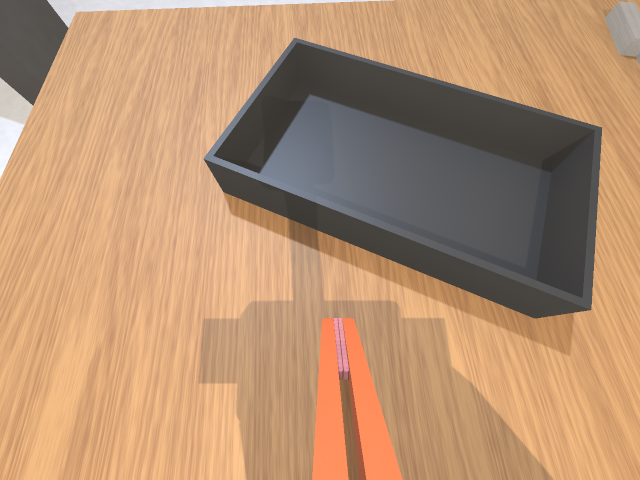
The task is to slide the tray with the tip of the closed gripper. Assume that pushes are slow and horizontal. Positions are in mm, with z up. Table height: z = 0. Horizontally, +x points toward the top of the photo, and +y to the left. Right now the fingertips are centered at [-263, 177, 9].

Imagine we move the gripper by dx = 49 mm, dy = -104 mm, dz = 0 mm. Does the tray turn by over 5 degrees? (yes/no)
yes

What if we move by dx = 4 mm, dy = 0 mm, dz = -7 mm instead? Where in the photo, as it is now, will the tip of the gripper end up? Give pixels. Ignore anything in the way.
[336, 314]
